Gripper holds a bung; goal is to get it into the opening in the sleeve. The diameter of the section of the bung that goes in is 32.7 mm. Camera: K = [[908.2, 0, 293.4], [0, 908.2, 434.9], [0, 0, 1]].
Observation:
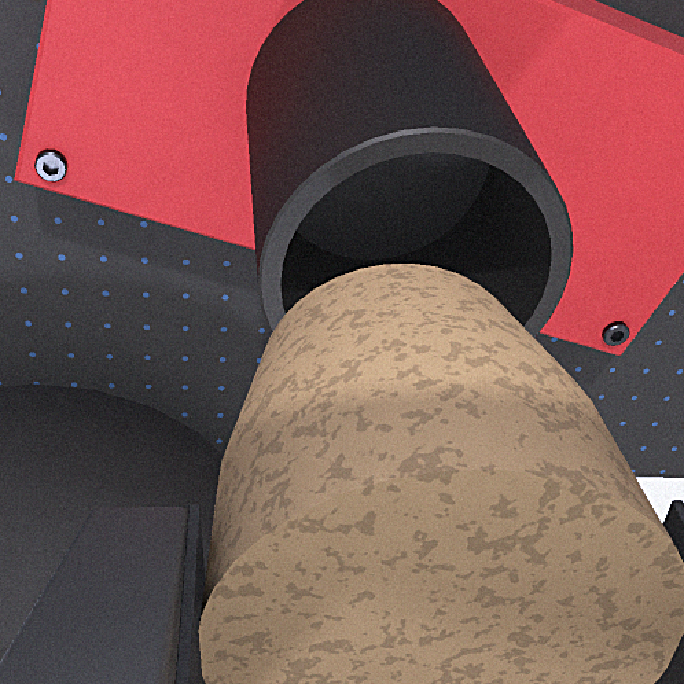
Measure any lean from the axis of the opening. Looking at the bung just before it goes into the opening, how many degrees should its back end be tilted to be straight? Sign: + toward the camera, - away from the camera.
-3°
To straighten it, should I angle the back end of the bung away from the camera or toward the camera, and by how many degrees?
Away from the camera, 3 degrees
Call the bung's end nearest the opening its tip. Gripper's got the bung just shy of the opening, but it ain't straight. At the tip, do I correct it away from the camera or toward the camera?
Toward
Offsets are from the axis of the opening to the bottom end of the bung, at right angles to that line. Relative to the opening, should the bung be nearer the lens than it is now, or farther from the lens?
Farther
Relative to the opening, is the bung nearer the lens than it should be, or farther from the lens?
Nearer
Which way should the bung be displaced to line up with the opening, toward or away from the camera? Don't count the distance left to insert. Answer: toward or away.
away
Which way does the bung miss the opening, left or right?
left
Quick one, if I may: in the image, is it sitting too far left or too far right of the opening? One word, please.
left
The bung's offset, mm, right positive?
-5.4 mm
